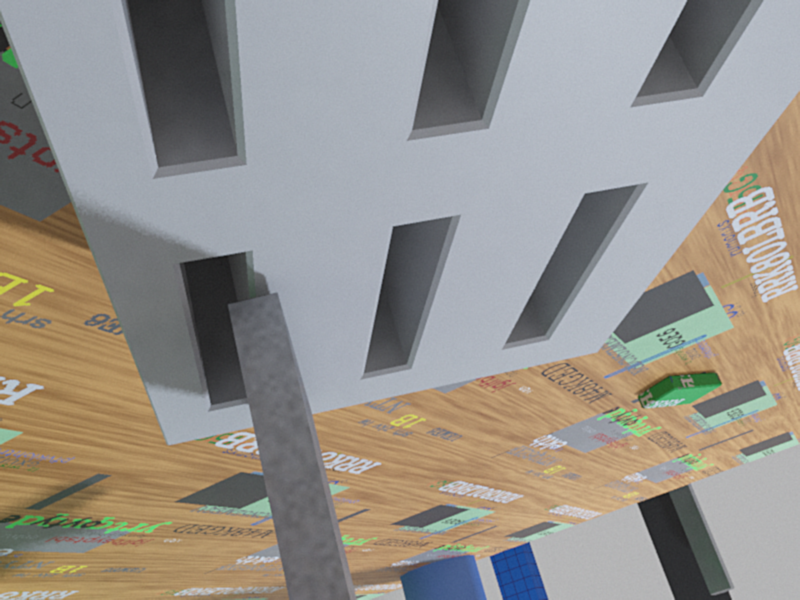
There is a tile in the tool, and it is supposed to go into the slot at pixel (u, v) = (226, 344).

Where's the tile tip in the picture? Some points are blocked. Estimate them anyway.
(276, 365)

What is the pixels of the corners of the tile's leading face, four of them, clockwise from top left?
(227, 303), (277, 291), (311, 409), (275, 419)

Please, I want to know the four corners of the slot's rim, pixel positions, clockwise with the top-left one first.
(179, 266), (246, 254), (258, 399), (211, 409)

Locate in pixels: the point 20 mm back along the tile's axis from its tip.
(307, 502)

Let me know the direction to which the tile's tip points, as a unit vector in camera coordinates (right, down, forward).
[-0.26, -0.87, 0.41]

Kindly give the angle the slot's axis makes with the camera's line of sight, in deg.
65

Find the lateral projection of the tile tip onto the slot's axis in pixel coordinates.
(228, 356)

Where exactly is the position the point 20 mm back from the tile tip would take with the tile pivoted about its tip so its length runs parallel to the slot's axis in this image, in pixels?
(307, 502)

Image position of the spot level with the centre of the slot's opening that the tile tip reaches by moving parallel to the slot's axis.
(273, 354)

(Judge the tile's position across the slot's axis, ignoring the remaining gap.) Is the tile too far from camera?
Yes

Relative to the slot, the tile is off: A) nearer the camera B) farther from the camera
B

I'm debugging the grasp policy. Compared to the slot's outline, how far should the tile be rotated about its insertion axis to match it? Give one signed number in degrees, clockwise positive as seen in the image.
7°

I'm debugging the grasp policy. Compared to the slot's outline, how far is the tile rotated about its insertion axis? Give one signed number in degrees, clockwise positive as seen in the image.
-7°

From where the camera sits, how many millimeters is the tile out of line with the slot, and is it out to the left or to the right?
6.0 mm, to the right

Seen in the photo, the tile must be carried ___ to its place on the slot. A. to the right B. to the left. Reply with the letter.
B

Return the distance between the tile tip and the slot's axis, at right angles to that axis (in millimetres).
8.9
